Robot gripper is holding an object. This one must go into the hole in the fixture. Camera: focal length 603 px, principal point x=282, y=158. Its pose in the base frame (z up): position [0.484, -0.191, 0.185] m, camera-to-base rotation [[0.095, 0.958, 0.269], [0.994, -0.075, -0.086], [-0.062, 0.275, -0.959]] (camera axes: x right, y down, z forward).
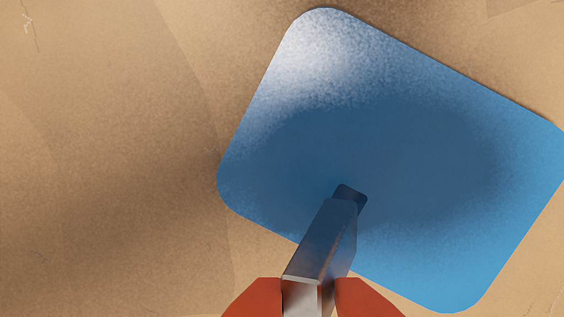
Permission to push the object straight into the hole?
No. Swing the object's rear end 16° right and 6° closer to the camera, pivoting on its tip. Twist it 27° clockwise, as seen from its rear end. Then push it straight in.
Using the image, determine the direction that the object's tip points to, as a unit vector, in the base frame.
[-0.11, 0.27, -0.96]
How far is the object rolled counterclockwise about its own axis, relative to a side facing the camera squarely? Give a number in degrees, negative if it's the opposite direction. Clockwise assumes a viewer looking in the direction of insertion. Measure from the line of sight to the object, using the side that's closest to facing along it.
21
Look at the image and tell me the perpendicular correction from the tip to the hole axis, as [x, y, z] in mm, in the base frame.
[0.0, 0.0, 0.0]
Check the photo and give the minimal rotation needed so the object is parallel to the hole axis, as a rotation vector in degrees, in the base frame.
[-16, -6, 0]
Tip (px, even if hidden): x=341, y=225
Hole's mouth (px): x=340, y=214
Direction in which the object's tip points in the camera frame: [0.32, -0.39, 0.87]
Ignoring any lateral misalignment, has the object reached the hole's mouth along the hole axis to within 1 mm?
No
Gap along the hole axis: 9 mm
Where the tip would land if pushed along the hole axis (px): x=340, y=214
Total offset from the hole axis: 0 mm
